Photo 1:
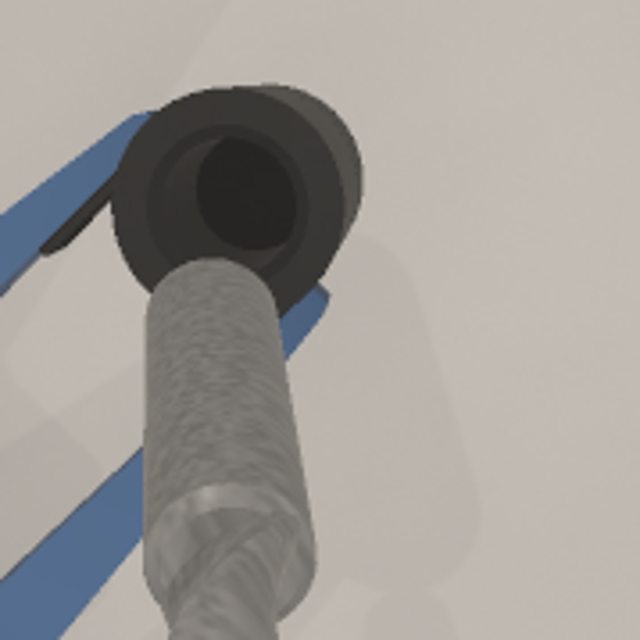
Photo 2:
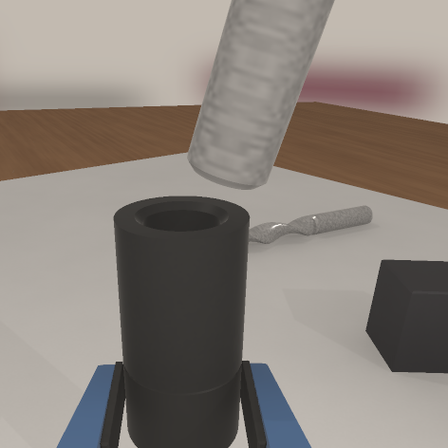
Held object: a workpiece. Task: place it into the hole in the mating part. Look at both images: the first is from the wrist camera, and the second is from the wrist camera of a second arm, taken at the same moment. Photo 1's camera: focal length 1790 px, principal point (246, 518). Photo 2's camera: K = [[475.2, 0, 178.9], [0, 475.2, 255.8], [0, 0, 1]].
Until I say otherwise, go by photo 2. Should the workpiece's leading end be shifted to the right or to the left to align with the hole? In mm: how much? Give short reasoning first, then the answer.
Leading end at (224, 176), hole at (181, 214)
Gap along the axis ≈ 7.7 mm
Pushed straight in, it lands at (223, 229)
Its miss has a component of 41.6 px to the right
Scale that way ≈ 6.72 px/mm
Offset = 41.6 / 6.72 = 6.2 mm
Answer: 6.2 mm left
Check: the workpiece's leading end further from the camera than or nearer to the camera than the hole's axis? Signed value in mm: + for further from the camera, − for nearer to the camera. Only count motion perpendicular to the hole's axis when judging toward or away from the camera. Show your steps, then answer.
Leading end at (224, 176), hole at (181, 214)
Gap along the axis ≈ 7.7 mm
Pushed straight in, it lands at (223, 229)
Its miss has a component of 13.8 px nearer to the camera
Scale that way ≈ 2.24 px/mm
Offset = 13.8 / 2.24 = 6.2 mm
Answer: -6.2
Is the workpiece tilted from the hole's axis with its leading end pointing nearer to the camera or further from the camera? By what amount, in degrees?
3 degrees further
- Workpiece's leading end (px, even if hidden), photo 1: (211, 316)
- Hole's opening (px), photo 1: (227, 208)
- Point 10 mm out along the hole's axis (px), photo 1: (213, 216)
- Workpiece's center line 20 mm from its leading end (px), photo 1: (218, 411)
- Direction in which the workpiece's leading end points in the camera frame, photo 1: [-0.05, -0.46, 0.88]
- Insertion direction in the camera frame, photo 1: [0.10, -0.24, 0.97]
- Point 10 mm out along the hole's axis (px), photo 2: (181, 150)
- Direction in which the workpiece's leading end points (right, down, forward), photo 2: [-0.26, 0.86, 0.44]
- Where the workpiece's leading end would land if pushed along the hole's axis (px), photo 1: (221, 305)
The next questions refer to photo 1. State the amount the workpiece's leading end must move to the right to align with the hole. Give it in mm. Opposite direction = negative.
0.5
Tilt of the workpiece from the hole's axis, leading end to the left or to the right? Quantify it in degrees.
8 degrees left
